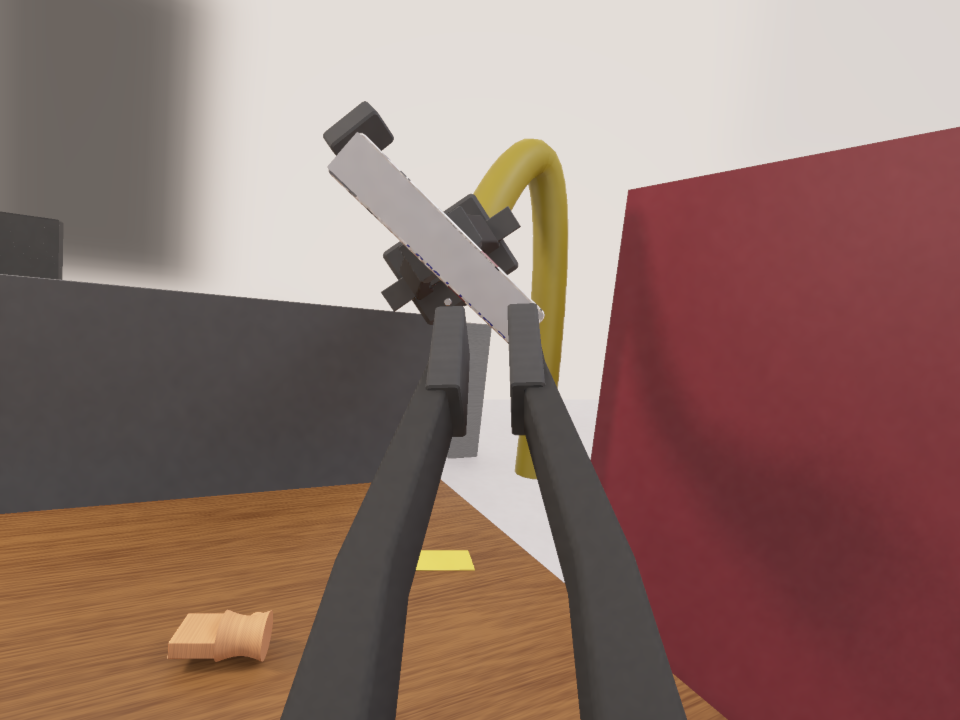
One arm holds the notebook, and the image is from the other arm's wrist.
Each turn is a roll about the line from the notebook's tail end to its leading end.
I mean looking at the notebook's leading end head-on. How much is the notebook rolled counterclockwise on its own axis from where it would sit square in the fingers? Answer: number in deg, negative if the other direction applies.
12.9

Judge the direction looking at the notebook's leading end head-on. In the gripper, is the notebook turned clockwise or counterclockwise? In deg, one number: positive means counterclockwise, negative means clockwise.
12.9

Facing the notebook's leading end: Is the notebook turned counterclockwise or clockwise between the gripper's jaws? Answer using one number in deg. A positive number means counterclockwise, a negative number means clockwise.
12.9

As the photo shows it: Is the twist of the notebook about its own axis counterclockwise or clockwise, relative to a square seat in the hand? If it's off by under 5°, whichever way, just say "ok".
Counterclockwise
